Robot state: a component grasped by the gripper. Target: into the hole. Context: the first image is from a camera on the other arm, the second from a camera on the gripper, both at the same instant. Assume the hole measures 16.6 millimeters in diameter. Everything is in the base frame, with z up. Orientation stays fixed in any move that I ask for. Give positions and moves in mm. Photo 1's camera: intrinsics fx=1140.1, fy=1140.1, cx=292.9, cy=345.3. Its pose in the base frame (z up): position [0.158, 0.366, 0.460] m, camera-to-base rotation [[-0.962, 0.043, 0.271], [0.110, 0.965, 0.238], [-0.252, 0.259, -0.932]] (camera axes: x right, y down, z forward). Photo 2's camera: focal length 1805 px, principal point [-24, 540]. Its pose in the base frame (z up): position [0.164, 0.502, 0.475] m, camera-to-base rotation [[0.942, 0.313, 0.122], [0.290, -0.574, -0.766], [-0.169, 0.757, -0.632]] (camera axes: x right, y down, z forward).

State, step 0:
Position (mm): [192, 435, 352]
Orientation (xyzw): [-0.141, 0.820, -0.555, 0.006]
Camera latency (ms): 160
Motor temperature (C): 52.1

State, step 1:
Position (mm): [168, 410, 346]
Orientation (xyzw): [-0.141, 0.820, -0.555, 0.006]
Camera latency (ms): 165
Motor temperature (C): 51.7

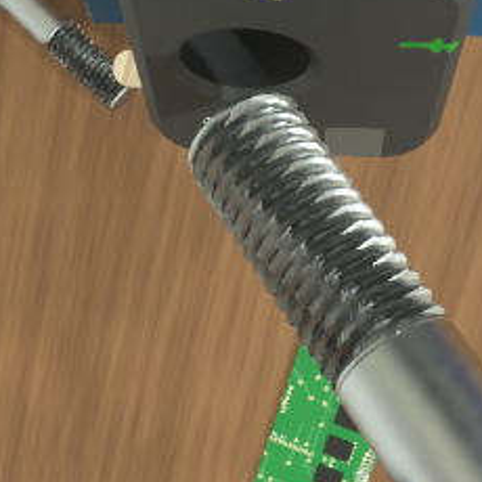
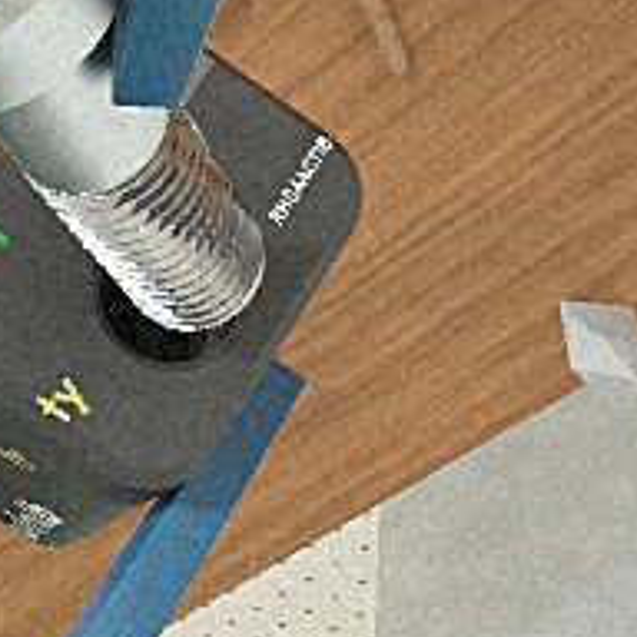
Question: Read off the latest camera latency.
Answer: 165 ms

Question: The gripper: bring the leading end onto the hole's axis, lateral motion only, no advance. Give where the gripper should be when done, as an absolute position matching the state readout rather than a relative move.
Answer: [168, 410, 346]

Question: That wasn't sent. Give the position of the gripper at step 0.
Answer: [192, 435, 352]

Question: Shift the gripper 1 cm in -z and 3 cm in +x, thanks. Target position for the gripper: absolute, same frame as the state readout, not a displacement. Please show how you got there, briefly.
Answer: Now at [168, 410, 346]
Move by [30, 0, -10]
x: 168 + 30 = 198
y: 410 + 0 = 410
z: 346 - 10 = 336
Final answer: [198, 410, 336]
